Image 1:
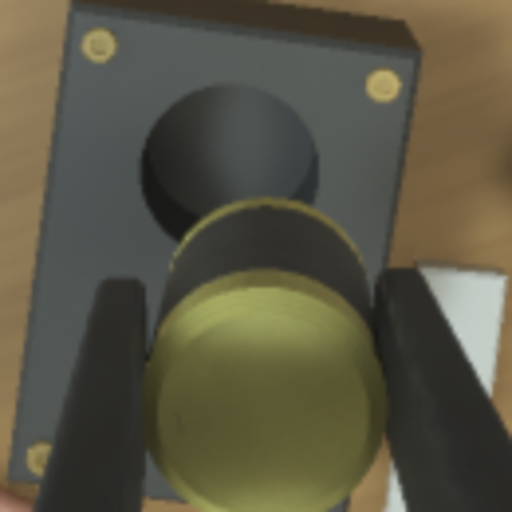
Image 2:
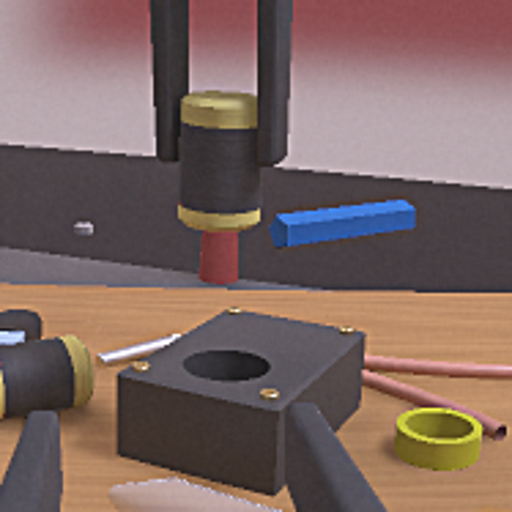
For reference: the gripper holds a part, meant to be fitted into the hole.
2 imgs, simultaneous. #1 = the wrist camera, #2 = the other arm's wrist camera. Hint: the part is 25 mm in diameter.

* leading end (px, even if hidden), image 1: [267, 292]
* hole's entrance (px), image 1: [229, 172]
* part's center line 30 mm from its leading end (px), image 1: [264, 383]
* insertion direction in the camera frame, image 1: [-0.02, -0.13, 0.99]
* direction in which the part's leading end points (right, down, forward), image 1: [0.01, -0.11, 0.99]
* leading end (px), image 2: [218, 222]
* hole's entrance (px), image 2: [226, 365]
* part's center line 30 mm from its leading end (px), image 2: [223, 124]
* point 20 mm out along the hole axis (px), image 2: [228, 303]
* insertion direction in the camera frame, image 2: [-0.02, 0.98, 0.21]
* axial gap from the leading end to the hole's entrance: 44.0 mm
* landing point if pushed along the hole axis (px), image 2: [214, 359]
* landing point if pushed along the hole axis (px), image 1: [263, 192]

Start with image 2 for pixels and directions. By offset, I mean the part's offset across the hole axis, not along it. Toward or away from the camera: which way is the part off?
Away from the camera

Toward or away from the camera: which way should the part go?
Toward the camera

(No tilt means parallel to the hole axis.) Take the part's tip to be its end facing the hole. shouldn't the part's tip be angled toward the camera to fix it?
yes

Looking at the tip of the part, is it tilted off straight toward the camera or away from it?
Away

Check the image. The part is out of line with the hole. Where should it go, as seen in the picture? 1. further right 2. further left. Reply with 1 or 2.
1

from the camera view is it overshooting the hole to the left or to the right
to the left

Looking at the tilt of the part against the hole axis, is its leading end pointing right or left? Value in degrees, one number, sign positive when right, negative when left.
-1

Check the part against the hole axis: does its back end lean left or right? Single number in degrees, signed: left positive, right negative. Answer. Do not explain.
-1
